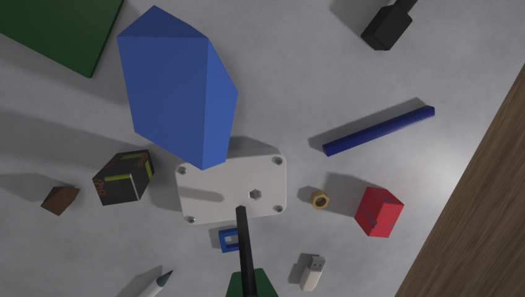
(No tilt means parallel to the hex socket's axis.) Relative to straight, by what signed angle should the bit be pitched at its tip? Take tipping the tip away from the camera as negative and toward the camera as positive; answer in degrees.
-9°
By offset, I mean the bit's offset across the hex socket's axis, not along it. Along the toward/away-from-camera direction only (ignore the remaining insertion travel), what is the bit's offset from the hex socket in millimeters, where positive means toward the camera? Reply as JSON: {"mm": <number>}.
{"mm": -3.9}
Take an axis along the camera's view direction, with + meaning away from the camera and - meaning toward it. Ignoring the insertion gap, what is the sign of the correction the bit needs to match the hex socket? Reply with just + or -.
-
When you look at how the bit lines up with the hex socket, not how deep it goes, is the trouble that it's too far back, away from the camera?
Yes
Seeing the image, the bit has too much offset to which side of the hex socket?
The left
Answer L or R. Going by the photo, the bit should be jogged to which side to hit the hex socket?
R
